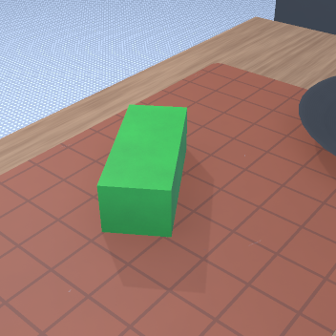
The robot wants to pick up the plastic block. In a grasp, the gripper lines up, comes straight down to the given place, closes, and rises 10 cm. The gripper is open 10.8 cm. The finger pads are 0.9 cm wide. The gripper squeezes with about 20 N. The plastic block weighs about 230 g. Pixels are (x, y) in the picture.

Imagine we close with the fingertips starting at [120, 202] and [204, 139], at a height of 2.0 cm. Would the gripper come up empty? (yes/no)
yes
